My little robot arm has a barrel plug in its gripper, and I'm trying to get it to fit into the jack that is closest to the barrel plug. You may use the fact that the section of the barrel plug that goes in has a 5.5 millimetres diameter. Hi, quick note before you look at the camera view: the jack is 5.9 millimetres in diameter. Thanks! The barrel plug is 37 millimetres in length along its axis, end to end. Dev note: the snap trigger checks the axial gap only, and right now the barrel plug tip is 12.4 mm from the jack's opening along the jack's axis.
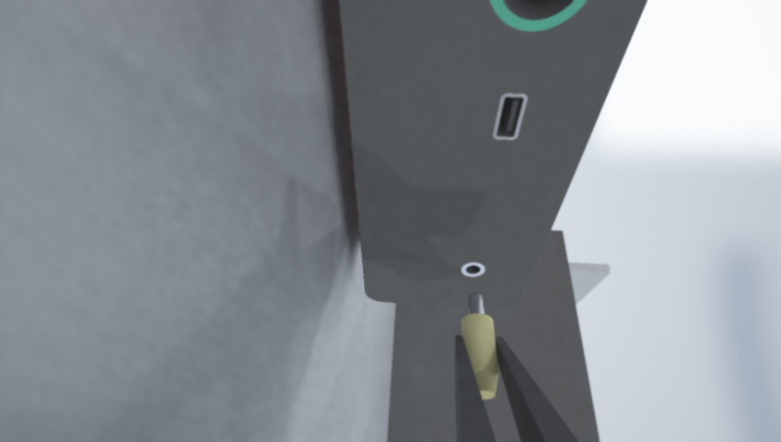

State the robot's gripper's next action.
It's lined up and straight, so push it straight in.
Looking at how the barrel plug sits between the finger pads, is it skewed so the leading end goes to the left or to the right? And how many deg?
Right, 2°
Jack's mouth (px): (473, 269)
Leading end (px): (474, 295)
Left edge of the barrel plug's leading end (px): (469, 296)
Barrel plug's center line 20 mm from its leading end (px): (479, 344)
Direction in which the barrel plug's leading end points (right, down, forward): [0.07, -0.72, 0.69]
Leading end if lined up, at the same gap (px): (475, 295)
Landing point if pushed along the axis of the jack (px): (472, 269)
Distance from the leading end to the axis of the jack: 0 mm
